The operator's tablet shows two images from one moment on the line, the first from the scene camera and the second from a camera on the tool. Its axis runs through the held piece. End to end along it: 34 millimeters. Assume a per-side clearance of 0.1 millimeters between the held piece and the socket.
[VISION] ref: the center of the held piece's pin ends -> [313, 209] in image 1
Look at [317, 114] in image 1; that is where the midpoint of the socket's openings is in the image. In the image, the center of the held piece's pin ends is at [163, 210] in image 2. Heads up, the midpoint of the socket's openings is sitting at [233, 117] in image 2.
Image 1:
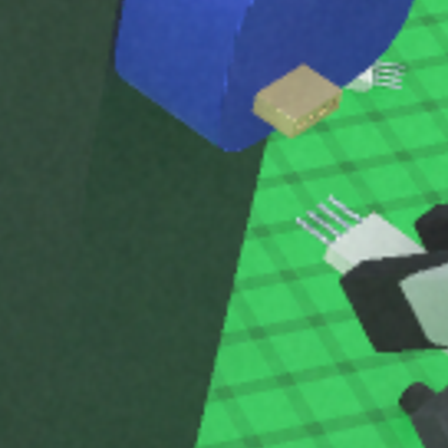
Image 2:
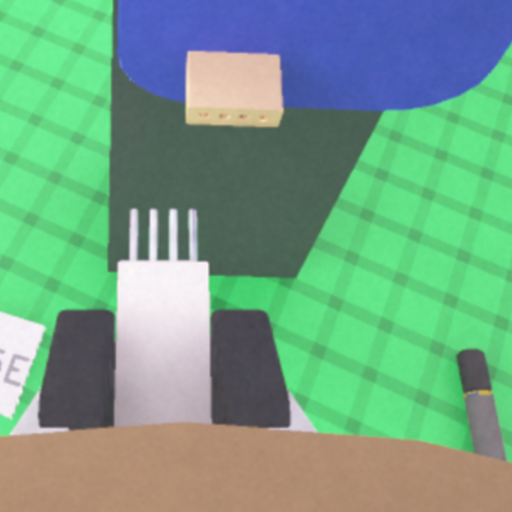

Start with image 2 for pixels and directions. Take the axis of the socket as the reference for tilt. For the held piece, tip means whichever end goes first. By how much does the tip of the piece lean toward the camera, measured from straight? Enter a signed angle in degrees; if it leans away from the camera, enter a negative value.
2.7°
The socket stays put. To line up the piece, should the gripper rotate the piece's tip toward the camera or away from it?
Rotate the tip 2.7° away from the camera.
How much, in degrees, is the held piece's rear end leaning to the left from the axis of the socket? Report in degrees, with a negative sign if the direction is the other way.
-0.3
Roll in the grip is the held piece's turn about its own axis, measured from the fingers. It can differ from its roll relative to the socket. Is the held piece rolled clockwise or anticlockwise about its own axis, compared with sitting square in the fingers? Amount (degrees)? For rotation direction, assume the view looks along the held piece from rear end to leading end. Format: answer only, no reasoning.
Anticlockwise, 0.1°
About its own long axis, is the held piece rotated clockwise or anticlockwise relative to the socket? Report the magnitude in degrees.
Anticlockwise, 3.1°
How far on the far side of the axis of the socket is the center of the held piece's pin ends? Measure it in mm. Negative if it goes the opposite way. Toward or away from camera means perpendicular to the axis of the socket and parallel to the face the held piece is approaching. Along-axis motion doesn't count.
9.2
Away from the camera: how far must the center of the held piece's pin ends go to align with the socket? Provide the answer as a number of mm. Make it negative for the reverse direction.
-9.2
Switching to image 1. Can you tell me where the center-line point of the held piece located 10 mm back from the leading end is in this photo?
[361, 244]
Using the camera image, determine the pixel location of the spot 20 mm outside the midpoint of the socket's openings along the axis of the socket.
[413, 181]
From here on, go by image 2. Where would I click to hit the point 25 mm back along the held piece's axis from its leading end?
[162, 411]
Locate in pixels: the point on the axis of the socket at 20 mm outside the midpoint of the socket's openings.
[239, 268]
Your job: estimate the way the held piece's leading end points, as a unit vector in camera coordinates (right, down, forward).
[0.01, -0.88, 0.48]
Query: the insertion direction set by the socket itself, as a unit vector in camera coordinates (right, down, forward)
[0.01, -0.85, 0.52]
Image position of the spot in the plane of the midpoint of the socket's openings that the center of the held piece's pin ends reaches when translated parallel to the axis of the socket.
[164, 151]
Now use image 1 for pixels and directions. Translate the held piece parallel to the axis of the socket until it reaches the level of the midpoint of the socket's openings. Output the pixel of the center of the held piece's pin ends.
[273, 180]
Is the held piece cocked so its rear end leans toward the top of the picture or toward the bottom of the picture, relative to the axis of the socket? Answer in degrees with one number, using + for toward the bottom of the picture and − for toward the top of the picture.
1.5
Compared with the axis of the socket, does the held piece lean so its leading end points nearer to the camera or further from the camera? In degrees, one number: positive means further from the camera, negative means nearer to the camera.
-2.3
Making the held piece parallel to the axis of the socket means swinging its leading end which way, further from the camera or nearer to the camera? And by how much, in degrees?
Further, 2.3°
